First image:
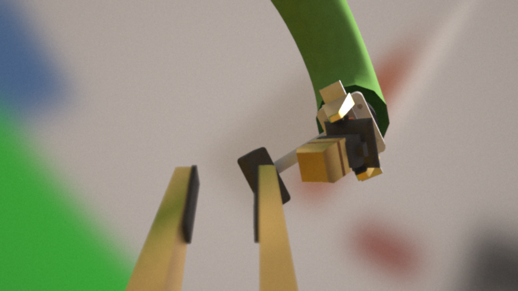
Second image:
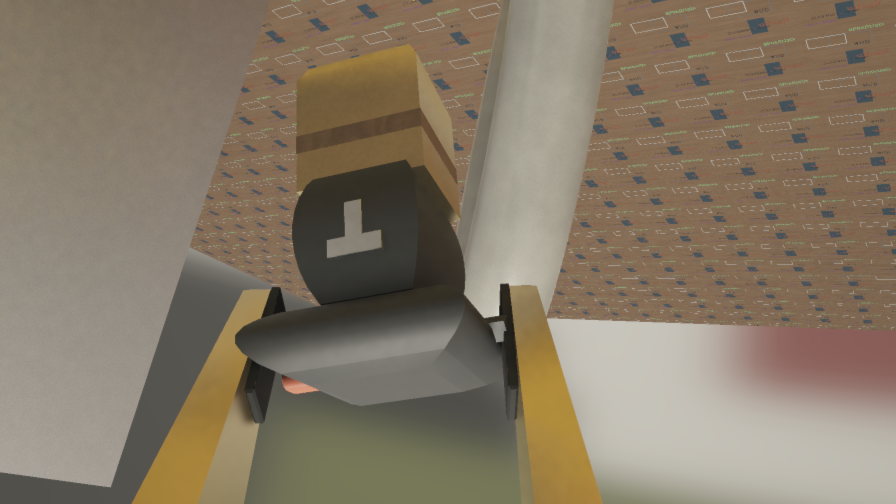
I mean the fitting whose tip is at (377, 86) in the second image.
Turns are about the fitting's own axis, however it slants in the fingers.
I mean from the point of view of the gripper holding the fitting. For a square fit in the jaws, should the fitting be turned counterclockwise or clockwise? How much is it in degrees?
15 deg clockwise
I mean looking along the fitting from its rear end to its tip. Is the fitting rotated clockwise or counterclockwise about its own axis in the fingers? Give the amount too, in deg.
15 deg counterclockwise
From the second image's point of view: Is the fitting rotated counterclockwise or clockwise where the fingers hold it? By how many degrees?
15 deg counterclockwise
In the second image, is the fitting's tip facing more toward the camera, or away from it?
Away
